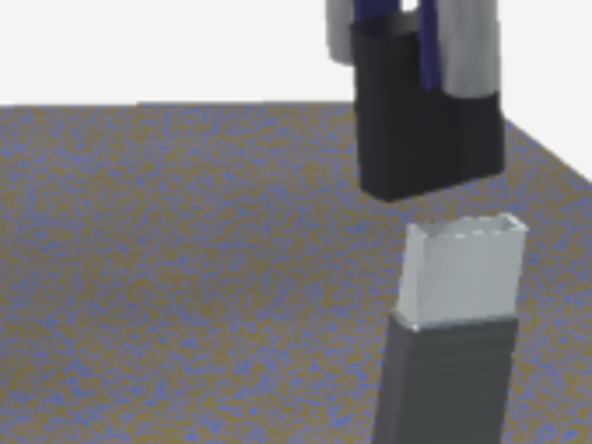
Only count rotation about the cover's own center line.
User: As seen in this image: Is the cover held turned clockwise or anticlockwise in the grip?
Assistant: clockwise

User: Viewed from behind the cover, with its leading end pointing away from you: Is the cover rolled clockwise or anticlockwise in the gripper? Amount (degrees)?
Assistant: clockwise, 15°

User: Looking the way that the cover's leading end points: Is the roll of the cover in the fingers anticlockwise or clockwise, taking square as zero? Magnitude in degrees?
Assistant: clockwise, 15°

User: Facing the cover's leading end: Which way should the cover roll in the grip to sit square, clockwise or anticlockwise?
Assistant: clockwise
